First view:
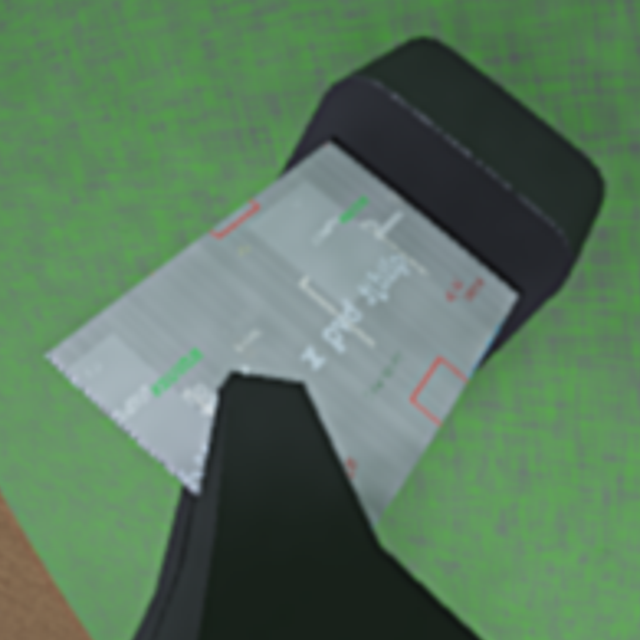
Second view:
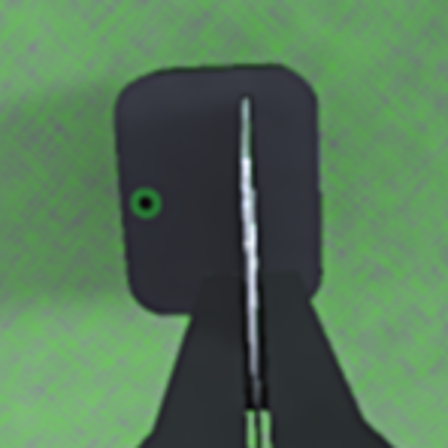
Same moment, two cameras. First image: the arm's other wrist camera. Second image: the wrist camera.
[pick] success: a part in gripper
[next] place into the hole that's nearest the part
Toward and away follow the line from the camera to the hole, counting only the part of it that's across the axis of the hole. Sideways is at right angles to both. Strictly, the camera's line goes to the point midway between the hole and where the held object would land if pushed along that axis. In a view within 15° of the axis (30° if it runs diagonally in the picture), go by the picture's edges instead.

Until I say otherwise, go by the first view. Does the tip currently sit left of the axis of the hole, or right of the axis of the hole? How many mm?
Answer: 0.0 mm
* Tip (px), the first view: (423, 218)
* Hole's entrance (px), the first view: (426, 215)
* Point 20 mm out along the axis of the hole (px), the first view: (387, 256)
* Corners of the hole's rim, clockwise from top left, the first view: (333, 135), (523, 291), (517, 297), (329, 142)
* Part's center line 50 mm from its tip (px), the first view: (308, 343)
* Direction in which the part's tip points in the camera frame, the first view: [0.55, -0.47, 0.69]
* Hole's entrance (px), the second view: (250, 198)
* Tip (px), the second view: (250, 200)
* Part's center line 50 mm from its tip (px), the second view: (251, 261)
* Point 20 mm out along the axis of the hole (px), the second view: (251, 218)
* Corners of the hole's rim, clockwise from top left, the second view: (242, 96), (250, 95), (259, 294), (251, 295)
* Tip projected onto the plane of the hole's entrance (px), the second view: (250, 198)
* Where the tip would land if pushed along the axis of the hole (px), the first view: (426, 215)
